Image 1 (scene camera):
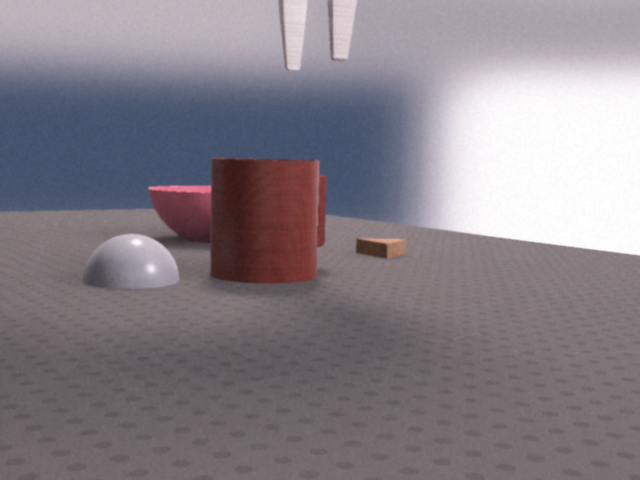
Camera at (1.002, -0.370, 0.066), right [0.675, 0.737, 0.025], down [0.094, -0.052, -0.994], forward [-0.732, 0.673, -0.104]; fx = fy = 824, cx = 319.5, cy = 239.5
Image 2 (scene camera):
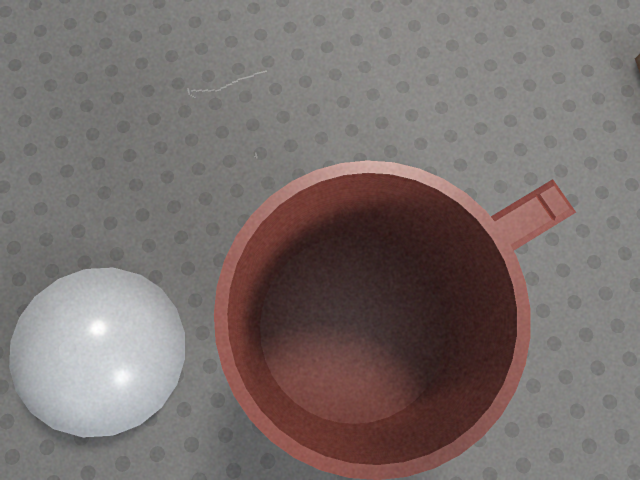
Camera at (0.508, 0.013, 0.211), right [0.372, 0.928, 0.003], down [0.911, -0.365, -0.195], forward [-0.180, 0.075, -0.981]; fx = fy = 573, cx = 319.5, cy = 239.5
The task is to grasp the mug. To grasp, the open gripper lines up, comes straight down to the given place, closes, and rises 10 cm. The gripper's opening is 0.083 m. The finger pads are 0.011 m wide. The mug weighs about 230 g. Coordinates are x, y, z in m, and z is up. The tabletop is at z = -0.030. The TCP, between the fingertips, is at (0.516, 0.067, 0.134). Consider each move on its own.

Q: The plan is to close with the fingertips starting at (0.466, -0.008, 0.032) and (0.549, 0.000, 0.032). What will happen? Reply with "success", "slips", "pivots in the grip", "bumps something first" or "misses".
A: slips

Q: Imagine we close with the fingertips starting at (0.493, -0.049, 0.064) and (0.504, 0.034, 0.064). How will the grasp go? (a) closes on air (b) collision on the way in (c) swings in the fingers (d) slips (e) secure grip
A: a

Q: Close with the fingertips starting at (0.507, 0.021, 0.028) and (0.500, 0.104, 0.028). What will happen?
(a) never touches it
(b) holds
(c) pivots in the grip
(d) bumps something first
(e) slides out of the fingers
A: b

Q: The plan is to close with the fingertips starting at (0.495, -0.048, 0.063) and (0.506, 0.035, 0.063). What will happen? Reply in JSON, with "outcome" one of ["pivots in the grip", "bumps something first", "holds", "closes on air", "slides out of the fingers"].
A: {"outcome": "closes on air"}

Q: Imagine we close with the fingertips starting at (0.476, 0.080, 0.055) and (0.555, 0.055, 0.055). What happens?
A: A finger catches its edge, and pushes it aside.

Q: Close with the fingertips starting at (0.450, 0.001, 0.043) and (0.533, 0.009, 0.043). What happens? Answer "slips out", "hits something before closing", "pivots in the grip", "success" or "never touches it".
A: hits something before closing

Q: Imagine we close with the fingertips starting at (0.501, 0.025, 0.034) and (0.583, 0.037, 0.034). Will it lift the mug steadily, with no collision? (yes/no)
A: yes

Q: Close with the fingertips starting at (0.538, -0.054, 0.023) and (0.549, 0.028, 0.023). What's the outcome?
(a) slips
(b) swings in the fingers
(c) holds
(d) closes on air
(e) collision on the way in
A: e

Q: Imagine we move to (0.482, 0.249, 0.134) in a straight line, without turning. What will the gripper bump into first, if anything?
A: Nothing

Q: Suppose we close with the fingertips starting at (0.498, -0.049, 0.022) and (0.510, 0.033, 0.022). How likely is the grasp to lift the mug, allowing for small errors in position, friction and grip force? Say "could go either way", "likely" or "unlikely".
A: likely

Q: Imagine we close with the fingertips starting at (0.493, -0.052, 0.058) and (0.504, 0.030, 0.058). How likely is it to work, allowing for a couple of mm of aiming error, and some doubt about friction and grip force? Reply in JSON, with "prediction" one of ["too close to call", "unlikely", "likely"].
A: {"prediction": "too close to call"}
